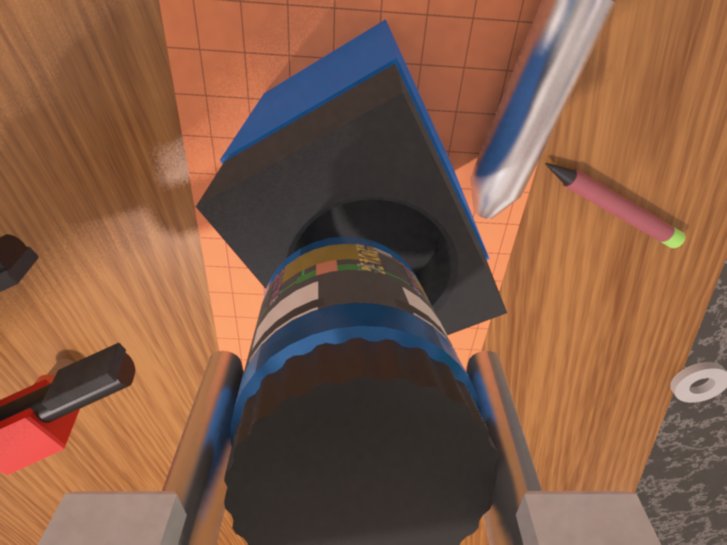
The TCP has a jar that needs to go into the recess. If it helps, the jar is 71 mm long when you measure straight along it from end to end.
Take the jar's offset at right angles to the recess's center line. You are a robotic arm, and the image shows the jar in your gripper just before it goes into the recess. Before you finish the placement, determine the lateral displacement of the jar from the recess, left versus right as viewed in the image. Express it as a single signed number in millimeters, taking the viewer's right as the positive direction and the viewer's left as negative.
-9.1 mm
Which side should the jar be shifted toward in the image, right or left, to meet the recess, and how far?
Right, 9.1 mm
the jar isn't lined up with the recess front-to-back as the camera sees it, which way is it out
back, away from the camera
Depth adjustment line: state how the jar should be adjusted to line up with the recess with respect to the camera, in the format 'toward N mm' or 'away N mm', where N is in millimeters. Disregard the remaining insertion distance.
toward 5.5 mm
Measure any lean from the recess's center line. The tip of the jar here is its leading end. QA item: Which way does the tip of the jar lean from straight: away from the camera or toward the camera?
The tip leans 14° away from the camera.
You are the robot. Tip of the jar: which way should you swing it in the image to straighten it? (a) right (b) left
a
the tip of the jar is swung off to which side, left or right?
left
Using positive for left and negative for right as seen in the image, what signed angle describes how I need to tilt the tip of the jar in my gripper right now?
-5°
